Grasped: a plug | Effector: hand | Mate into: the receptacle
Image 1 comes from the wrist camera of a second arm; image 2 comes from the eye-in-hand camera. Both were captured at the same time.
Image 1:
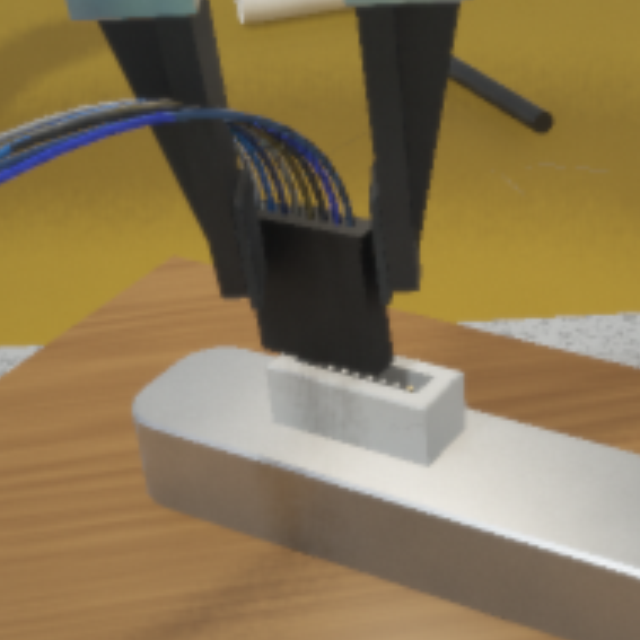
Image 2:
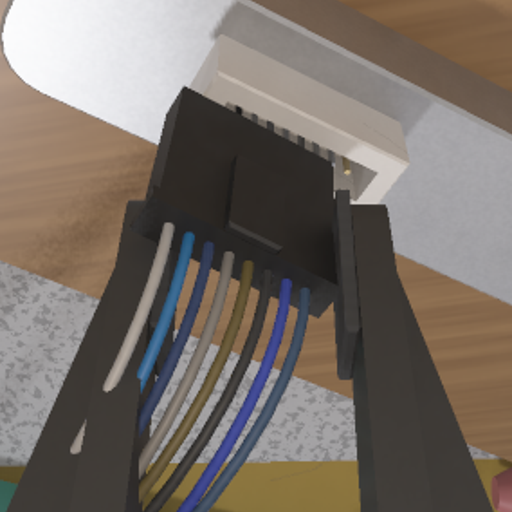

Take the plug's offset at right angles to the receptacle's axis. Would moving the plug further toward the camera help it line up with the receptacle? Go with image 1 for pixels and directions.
Yes
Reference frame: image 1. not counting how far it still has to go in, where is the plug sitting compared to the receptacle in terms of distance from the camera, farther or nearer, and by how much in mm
farther, 3.7 mm
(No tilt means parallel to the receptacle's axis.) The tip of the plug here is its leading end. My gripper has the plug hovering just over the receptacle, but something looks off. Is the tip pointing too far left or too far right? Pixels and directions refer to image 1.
Too far right.
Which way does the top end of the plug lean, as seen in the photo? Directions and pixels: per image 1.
Left
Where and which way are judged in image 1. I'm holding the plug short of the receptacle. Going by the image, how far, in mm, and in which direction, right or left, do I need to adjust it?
5.5 mm, right
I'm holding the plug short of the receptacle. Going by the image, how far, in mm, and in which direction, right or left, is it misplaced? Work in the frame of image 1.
5.5 mm, left
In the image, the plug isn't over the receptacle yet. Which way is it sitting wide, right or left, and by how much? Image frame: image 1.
Left, 5.5 mm
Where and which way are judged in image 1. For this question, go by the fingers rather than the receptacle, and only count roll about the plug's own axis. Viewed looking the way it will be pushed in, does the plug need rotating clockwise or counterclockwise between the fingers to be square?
counterclockwise
